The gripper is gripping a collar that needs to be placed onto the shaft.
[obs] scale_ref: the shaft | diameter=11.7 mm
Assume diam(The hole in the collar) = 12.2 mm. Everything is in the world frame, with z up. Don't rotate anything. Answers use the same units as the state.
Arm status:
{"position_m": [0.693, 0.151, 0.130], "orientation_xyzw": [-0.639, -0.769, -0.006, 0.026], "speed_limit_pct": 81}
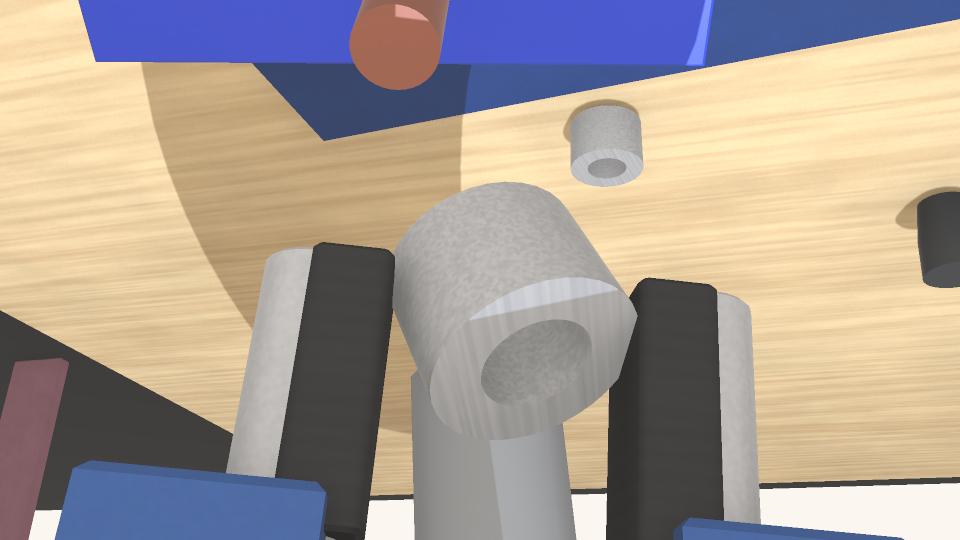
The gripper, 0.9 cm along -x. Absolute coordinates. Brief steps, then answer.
Now at [0.693, 0.151, 0.130]
Move by [-0.009, 0.000, 0.000]
x: 0.693 - 0.009 = 0.684
y: 0.151 + 0.000 = 0.151
z: 0.130 + 0.000 = 0.130
So: [0.684, 0.151, 0.130]

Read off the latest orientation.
[-0.639, -0.769, -0.006, 0.026]
